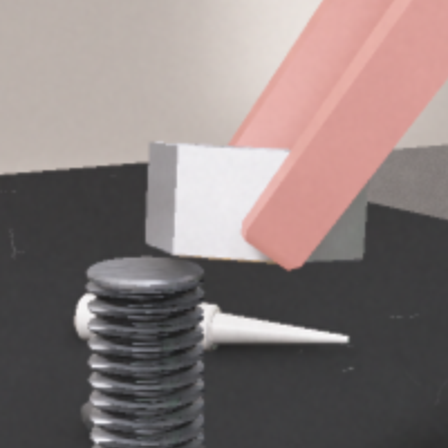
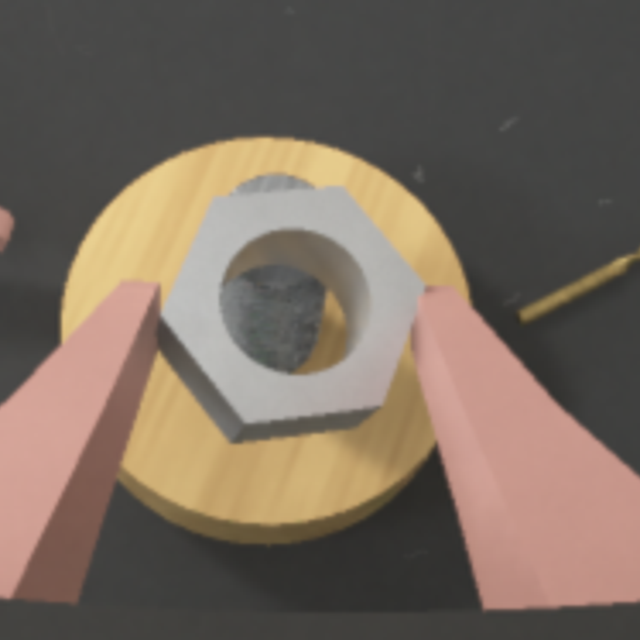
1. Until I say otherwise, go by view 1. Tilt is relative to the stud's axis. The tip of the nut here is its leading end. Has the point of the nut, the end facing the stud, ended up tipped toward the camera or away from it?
Toward the camera

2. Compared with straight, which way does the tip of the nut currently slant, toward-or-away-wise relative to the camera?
Toward the camera

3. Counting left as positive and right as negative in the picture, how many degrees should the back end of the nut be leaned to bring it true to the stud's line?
3°

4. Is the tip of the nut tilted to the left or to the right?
The tip is tilted to the left.

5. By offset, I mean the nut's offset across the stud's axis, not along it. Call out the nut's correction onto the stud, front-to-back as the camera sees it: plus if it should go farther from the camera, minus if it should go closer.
-2 mm

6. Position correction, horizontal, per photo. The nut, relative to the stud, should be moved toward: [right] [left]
Left

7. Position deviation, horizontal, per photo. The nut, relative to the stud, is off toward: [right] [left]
Right

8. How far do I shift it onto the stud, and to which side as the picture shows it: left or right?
18 mm to the left
